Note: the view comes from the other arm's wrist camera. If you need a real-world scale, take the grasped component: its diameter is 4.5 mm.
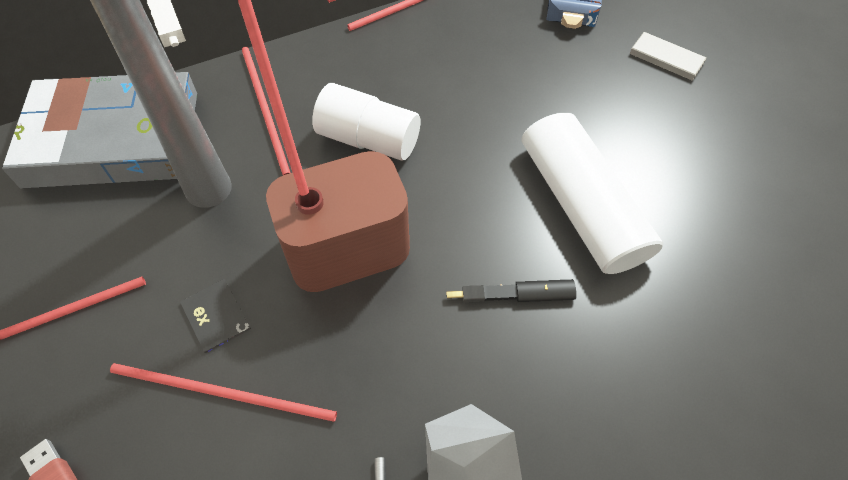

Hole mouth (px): (308, 198)
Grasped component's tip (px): (304, 192)
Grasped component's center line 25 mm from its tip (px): (289, 145)
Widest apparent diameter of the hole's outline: 22 px
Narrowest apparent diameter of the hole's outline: 18 px
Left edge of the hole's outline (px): (297, 201)
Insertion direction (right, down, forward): [0.00, 0.52, 0.85]
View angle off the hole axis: 37°
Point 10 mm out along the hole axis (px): (305, 185)
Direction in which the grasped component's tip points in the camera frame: [0.13, 0.76, 0.64]
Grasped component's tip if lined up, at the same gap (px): (306, 191)
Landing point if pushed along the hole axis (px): (306, 199)
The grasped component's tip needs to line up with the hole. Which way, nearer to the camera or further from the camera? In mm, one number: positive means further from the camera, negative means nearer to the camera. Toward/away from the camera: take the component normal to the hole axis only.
0
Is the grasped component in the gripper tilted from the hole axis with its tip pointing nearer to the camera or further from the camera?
Nearer
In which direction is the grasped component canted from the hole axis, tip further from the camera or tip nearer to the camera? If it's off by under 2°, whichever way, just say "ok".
Nearer
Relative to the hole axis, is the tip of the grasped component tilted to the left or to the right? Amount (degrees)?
Right, 1°
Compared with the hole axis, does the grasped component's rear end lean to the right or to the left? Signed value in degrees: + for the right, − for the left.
-1
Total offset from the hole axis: 1 mm
